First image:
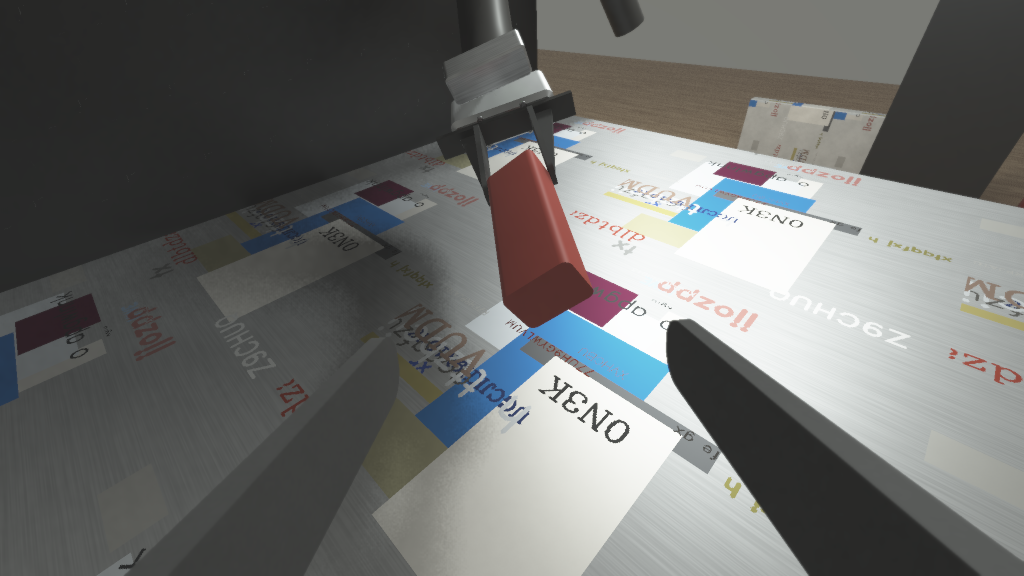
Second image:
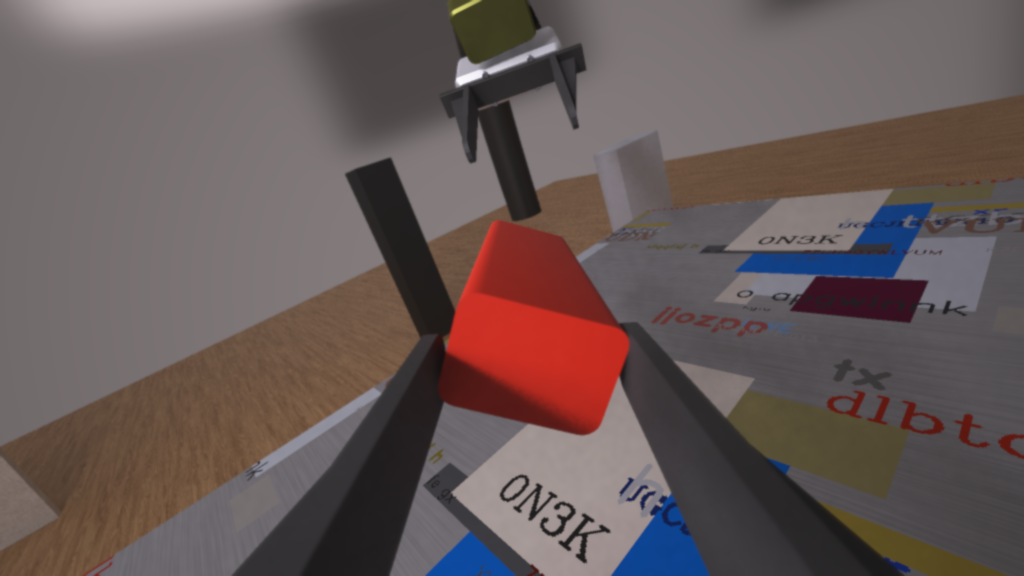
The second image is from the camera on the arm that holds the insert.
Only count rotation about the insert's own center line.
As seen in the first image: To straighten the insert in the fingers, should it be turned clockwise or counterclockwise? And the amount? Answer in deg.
Clockwise, 19 degrees
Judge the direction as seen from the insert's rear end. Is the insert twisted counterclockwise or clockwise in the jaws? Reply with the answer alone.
Clockwise
